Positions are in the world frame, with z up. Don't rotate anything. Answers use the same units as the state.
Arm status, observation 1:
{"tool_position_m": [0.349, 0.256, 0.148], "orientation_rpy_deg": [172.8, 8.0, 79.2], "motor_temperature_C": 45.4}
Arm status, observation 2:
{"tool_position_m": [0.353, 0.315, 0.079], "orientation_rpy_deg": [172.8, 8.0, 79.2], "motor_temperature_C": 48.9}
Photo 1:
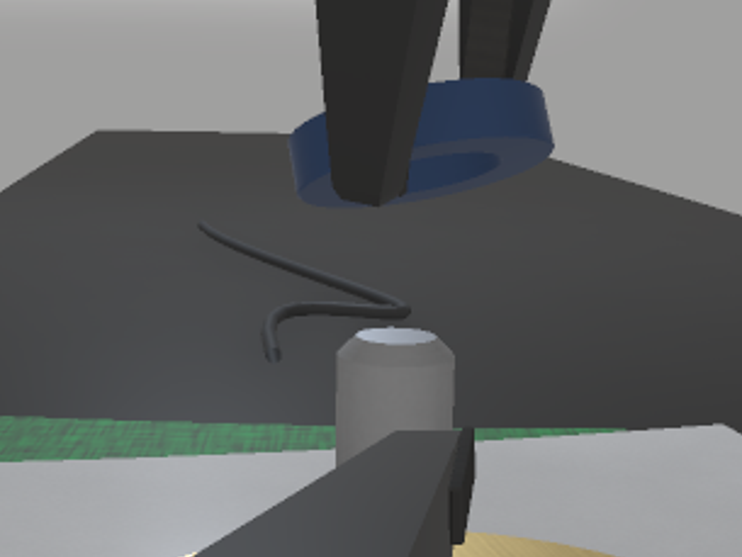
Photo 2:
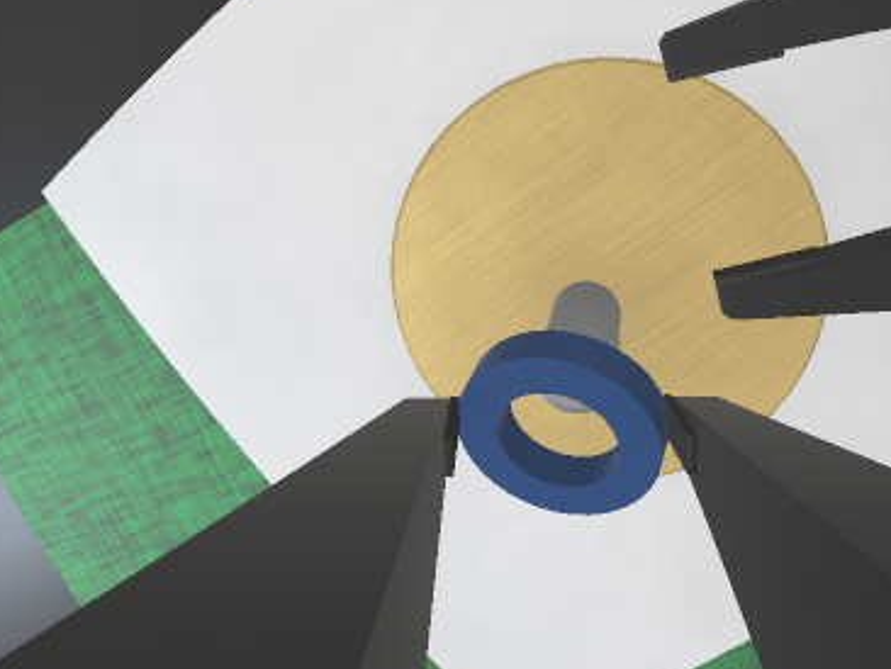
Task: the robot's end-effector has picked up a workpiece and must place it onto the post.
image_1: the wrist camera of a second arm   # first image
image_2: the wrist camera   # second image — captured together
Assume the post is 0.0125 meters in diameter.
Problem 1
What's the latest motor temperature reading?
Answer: 48.9 C
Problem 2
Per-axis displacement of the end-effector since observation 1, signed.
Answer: [0.004, 0.059, -0.069]
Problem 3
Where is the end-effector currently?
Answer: [0.353, 0.315, 0.079]
